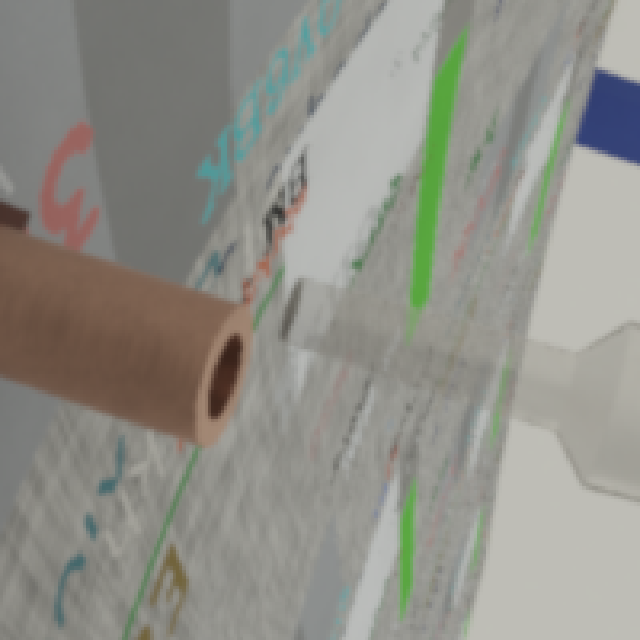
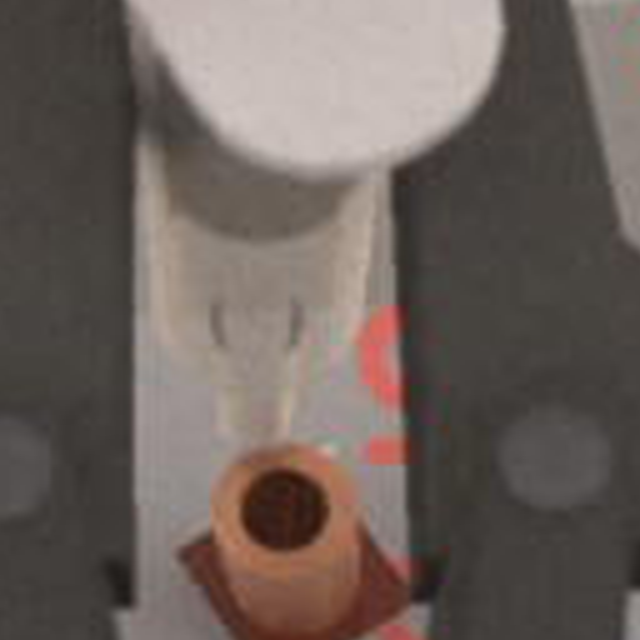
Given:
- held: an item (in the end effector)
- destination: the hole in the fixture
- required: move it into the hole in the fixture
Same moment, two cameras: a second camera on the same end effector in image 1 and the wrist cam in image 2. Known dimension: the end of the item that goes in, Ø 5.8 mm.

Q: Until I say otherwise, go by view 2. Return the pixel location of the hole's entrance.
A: (284,510)
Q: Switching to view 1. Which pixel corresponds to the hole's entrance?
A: (225,376)
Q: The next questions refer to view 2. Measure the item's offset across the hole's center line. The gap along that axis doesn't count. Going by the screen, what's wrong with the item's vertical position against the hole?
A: It's high
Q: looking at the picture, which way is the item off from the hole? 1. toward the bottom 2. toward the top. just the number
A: 2
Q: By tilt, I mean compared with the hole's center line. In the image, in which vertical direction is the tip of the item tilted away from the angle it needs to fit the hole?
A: Down
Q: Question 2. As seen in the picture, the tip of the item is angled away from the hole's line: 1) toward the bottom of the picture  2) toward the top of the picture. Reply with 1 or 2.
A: 1
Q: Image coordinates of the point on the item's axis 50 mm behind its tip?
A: (261,124)
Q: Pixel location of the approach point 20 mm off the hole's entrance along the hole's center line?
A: (272,439)
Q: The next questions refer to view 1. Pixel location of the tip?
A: (291,309)
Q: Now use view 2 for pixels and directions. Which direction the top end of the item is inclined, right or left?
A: It is inclined to the right.
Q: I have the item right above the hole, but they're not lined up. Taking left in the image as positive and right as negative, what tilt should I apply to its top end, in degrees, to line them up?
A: 3.0°
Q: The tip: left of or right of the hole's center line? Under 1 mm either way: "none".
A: Left
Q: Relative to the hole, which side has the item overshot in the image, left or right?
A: Left
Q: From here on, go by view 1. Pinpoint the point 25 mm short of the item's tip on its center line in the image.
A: (618,407)
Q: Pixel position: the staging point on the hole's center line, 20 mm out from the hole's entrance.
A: (487,459)
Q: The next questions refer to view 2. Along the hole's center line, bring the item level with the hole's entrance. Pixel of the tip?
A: (256,433)
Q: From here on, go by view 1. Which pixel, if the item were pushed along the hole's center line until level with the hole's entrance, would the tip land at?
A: (255,297)
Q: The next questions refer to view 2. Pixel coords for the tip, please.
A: (254,423)
